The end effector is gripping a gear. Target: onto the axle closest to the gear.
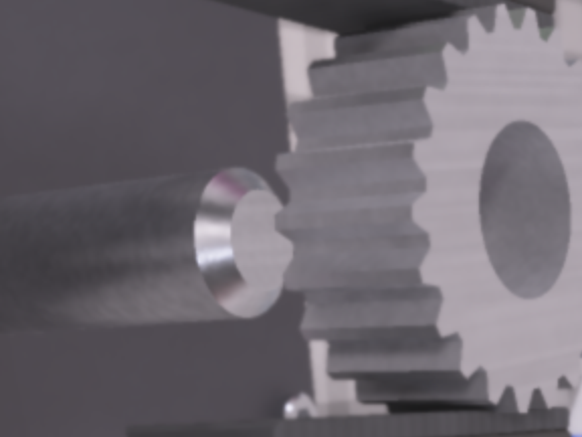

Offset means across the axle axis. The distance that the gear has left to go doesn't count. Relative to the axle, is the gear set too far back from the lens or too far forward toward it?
Too far forward toward the lens, 4.1 mm.
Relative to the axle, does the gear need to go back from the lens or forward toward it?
Back from the lens, 4.1 mm.
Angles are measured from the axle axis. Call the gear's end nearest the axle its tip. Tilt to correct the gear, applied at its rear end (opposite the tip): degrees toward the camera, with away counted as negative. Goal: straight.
-2°
